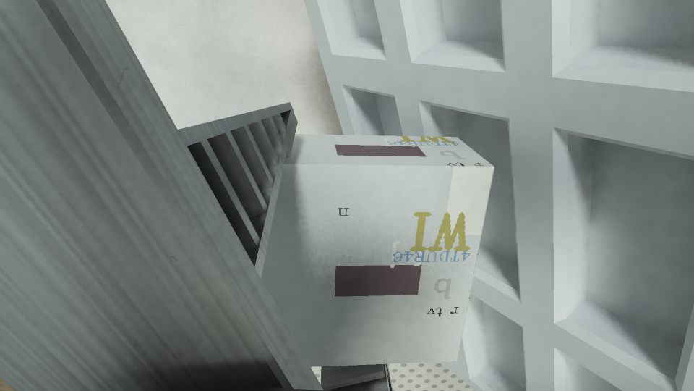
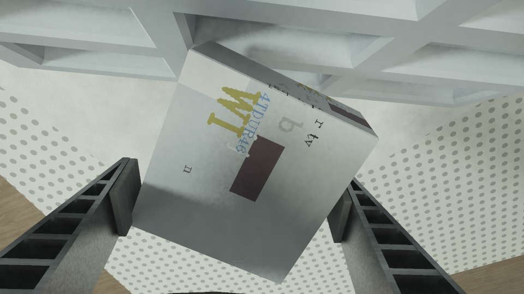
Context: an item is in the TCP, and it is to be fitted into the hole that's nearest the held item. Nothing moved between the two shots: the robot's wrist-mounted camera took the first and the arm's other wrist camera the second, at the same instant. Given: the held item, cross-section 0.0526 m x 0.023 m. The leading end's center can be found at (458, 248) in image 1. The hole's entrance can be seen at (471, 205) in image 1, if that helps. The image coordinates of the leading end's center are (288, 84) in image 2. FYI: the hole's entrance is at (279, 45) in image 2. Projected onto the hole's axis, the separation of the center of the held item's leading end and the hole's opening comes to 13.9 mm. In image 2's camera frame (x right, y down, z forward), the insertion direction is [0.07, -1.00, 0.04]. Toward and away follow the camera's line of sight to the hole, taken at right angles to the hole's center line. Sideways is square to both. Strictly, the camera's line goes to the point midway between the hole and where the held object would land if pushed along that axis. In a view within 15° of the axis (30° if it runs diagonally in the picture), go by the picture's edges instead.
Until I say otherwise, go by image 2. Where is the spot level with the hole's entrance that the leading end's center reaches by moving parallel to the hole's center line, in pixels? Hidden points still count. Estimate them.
(291, 36)

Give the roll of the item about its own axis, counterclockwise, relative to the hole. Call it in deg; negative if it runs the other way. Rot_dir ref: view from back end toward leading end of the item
3

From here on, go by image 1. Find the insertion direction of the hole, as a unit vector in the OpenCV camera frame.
[0.80, -0.48, 0.36]

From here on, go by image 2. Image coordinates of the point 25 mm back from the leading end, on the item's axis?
(252, 156)

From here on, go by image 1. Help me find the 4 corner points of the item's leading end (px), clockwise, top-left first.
(458, 137), (495, 166), (458, 361), (432, 304)

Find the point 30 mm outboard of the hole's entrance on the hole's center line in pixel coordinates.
(390, 263)

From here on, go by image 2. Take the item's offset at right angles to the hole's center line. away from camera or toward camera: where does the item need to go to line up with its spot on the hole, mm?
away from camera, 7.2 mm

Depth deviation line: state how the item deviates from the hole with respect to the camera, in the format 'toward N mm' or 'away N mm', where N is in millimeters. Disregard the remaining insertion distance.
toward 7.2 mm

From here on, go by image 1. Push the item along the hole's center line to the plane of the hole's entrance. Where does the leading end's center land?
(494, 221)

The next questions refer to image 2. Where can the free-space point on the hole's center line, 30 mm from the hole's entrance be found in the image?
(272, 142)

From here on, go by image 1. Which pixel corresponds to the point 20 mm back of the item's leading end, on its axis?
(381, 249)

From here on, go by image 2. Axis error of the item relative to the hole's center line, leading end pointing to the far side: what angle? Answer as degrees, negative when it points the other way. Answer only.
-26
